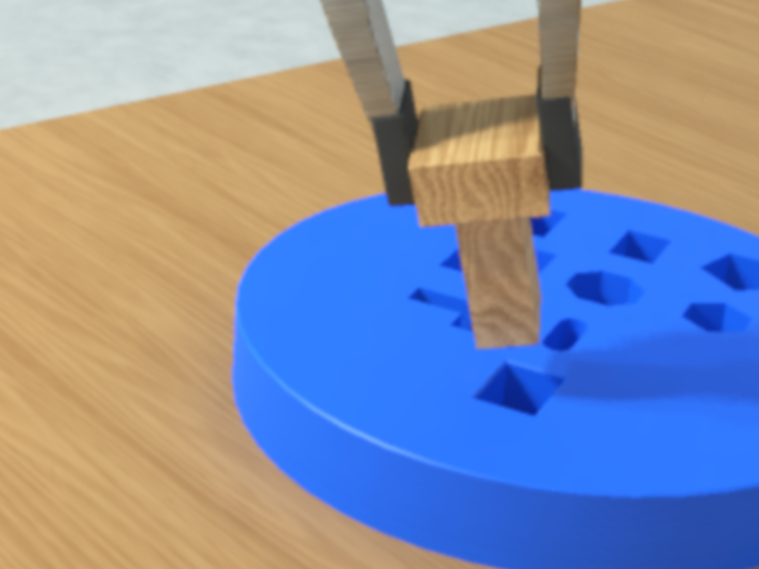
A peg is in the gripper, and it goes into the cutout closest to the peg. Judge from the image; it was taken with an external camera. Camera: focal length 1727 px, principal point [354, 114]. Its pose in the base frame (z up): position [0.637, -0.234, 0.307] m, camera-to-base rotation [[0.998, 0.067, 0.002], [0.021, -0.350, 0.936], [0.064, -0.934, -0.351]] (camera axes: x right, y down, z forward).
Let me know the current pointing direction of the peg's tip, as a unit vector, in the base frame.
[0.24, 0.10, -0.97]

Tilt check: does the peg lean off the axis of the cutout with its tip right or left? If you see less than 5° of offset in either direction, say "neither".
right

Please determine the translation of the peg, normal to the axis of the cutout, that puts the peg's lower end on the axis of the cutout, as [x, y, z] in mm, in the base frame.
[5.3, -2.6, 0.0]

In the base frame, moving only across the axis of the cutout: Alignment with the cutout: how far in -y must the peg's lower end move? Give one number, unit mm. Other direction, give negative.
3

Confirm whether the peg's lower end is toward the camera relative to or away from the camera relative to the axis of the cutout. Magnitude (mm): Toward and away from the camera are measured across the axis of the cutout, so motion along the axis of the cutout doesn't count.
away, 2 mm

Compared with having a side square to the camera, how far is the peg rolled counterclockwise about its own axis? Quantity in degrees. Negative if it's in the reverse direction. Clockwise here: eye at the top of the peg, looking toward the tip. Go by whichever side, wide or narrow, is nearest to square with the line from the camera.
-8

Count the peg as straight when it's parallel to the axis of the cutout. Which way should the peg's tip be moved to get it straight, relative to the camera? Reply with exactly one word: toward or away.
toward

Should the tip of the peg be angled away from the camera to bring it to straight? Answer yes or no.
no

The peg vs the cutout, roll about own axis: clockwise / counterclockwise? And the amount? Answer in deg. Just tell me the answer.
counterclockwise, 19°

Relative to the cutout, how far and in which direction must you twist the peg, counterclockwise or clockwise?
Twist it 19° clockwise.

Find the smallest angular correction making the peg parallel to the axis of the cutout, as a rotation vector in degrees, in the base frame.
[-6, 14, 0]

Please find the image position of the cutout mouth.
[520, 387]

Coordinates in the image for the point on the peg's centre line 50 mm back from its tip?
[487, 190]

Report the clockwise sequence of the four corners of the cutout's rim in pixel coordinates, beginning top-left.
[507, 360], [565, 377], [534, 415], [474, 397]

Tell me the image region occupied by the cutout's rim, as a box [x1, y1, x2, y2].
[474, 360, 565, 415]

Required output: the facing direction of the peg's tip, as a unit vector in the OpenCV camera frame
[0.18, 0.88, 0.44]

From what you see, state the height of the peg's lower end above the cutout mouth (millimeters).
21 mm

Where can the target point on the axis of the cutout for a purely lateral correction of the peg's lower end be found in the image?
[527, 329]

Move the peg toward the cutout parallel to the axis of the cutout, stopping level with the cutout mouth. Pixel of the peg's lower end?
[503, 381]
